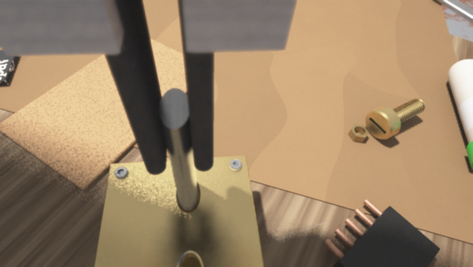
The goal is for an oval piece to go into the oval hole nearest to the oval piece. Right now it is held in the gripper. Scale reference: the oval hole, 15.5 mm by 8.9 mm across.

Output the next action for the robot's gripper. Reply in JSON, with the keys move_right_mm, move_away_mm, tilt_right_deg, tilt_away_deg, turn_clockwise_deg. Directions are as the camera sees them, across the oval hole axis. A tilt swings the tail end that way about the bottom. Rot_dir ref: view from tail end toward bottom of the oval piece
{"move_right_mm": 0.1, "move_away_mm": -0.1, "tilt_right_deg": 0, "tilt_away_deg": 0, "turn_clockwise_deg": 0}
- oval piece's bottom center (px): (187, 193)
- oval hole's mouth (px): (188, 193)
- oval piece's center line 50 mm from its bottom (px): (175, 115)
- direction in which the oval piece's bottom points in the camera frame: [-0.07, 0.60, 0.80]
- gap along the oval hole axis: 0.2 mm
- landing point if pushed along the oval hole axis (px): (187, 193)
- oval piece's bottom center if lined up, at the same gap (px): (188, 193)
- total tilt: 0°
